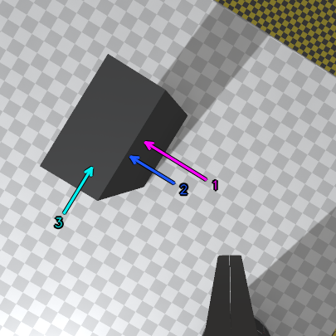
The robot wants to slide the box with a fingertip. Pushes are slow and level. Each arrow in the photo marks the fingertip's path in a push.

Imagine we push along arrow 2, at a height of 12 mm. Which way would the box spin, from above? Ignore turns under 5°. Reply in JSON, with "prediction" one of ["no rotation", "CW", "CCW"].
{"prediction": "CW"}
